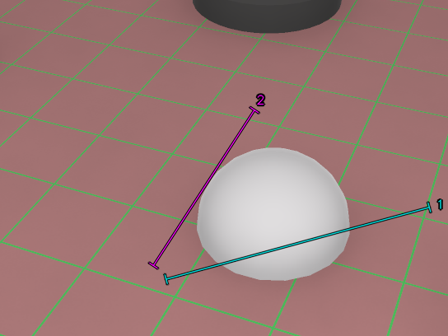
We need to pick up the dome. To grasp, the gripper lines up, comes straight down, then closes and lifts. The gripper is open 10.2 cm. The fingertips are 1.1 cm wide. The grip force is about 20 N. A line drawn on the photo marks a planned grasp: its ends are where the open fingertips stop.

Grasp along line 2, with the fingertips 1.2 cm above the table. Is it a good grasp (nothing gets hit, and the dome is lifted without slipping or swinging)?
No.
